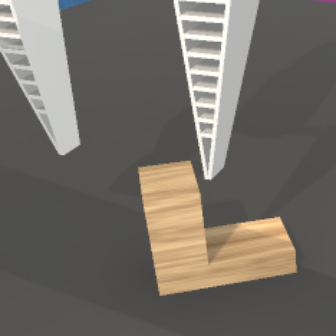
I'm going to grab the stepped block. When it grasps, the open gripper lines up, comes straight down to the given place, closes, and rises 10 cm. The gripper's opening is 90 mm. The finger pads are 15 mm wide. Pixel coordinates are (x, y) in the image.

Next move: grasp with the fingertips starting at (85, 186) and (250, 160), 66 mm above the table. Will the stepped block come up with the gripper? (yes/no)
no
